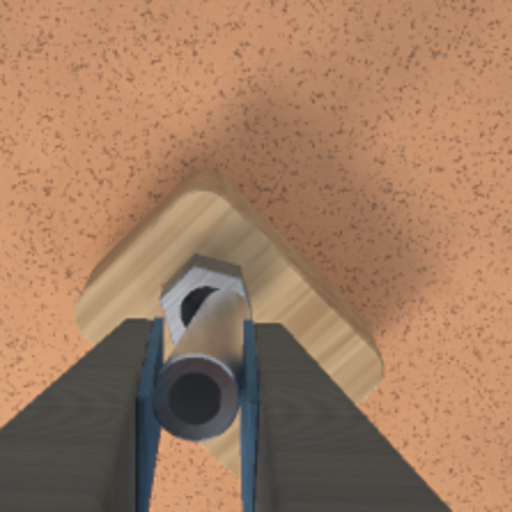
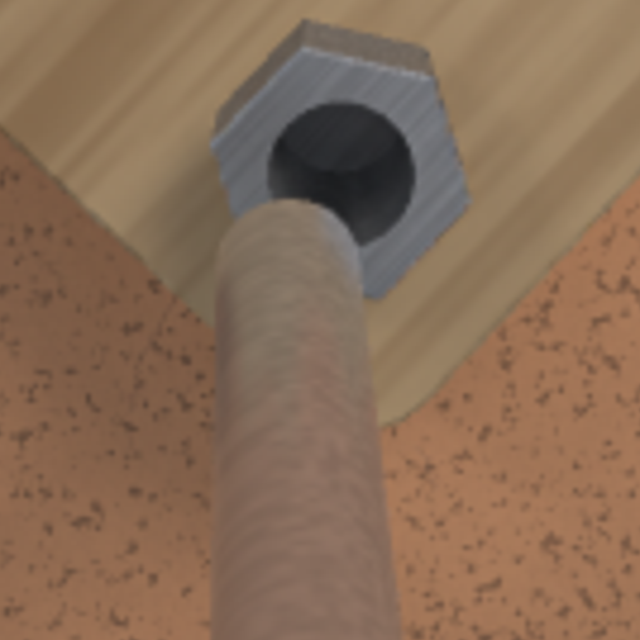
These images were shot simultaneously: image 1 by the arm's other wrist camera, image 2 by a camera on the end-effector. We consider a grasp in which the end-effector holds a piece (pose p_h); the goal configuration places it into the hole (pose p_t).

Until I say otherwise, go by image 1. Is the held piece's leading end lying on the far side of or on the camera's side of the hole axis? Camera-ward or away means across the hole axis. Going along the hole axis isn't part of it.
camera's side
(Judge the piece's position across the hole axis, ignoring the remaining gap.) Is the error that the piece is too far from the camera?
No
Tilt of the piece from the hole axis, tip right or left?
right
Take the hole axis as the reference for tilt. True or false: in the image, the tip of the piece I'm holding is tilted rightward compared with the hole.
True
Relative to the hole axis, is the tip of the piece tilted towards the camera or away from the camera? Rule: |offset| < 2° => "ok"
away
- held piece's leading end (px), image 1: (225, 314)
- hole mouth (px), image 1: (206, 312)
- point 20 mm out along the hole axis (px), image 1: (204, 340)
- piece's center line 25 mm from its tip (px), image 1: (220, 328)
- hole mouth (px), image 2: (341, 175)
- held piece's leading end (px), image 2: (287, 264)
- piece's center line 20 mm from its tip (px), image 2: (295, 414)
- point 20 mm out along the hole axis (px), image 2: (343, 249)
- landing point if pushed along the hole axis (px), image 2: (290, 217)
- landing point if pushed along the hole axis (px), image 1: (225, 298)
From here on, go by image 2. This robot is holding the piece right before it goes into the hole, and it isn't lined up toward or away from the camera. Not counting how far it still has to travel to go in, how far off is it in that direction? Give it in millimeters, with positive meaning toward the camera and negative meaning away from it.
-3.7 mm
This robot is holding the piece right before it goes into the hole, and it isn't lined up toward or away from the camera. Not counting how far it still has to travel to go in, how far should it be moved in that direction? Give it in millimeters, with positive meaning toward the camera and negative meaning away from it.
+3.7 mm
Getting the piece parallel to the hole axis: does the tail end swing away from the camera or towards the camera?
towards
